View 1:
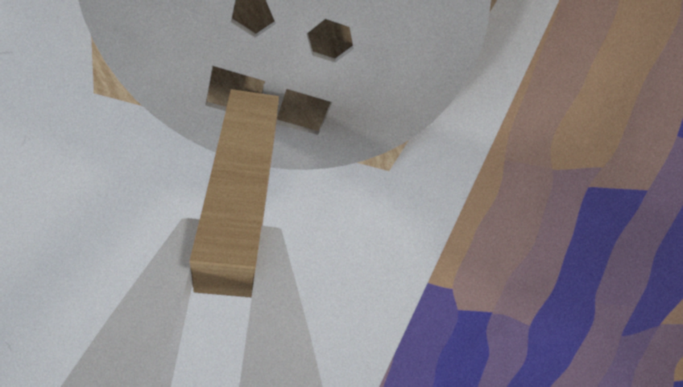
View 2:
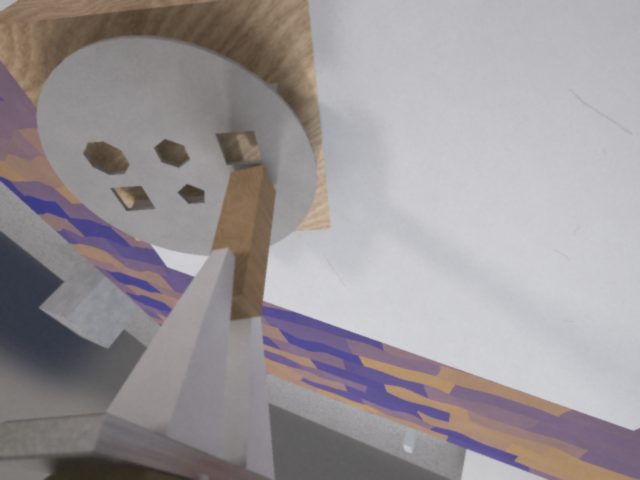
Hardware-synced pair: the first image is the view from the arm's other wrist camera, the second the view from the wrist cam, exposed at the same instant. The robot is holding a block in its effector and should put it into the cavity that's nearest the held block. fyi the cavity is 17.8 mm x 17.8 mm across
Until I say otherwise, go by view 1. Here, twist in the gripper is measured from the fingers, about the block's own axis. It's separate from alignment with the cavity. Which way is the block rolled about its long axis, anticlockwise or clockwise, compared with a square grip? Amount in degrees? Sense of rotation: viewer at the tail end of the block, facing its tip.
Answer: 0 degrees
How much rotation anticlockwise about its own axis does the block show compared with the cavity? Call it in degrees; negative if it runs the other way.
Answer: 10
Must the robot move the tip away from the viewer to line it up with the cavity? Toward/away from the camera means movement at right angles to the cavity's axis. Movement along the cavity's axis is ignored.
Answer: No
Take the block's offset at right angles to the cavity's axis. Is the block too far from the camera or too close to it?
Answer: Too far from the camera, by 3 mm.
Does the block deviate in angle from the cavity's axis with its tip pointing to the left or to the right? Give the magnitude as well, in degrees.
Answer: 1 degree left
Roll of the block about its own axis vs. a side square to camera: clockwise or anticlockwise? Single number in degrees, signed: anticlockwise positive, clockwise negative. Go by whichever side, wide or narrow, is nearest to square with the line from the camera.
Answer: 6
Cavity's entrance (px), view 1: x=234, y=93
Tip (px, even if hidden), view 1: x=254, y=110
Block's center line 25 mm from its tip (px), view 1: x=244, y=161
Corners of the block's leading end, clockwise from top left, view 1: x=232, y=89, x=277, y=96, x=274, y=128, x=232, y=123
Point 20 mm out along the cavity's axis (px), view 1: x=224, y=132
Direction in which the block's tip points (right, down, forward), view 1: [0.00, -0.76, 0.65]
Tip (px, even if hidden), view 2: x=254, y=181
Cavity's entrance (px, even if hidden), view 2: x=252, y=190
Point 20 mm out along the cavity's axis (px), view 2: x=247, y=220
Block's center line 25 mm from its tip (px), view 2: x=247, y=219
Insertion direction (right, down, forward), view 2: [0.00, -0.77, 0.63]
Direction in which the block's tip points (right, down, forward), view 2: [0.00, -0.76, 0.65]
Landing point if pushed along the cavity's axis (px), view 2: x=254, y=177
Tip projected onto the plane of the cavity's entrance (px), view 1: x=255, y=105
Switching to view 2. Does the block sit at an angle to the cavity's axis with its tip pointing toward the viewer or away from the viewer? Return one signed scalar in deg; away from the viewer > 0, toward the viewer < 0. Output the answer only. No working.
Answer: 1
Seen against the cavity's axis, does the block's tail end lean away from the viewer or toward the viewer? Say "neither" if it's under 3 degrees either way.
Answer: neither
